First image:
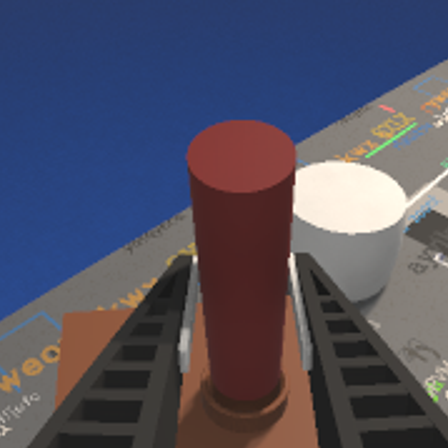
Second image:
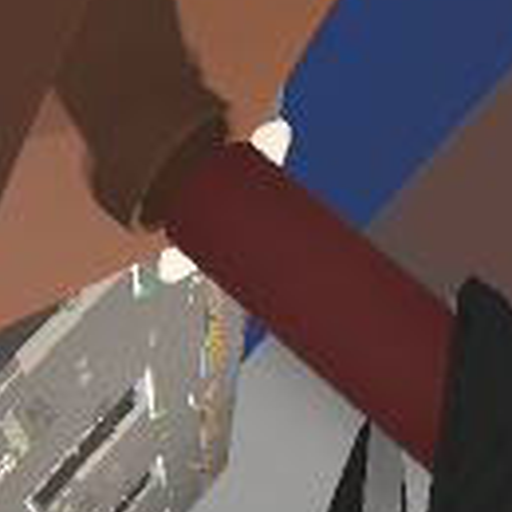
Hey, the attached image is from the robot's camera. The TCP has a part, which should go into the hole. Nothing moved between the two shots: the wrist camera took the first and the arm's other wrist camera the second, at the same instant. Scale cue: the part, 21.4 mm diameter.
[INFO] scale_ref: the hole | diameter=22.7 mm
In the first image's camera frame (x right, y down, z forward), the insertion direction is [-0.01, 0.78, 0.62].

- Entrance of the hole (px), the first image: [245, 380]
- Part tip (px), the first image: [245, 369]
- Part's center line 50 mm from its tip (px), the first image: [243, 266]
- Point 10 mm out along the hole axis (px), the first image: [245, 359]
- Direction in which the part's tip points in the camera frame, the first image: [0.01, 0.66, 0.75]
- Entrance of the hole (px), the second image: [188, 174]
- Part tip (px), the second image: [212, 194]
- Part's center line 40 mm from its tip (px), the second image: [390, 346]
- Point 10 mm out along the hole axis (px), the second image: [232, 209]
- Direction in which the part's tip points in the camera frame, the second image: [-0.75, -0.62, 0.23]
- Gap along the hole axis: 5.6 mm
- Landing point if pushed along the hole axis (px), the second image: [187, 174]
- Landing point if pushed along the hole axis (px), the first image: [245, 380]
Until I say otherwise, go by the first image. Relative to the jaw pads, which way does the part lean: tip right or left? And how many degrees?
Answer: 0.0 degrees
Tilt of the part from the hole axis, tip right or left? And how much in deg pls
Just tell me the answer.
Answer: Right, 0.9 degrees
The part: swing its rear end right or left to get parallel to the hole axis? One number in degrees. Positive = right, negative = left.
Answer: +0.9
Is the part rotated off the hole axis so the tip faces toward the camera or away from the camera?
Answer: Away
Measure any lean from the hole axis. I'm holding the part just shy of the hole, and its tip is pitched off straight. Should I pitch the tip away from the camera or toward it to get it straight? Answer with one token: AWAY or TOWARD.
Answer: TOWARD
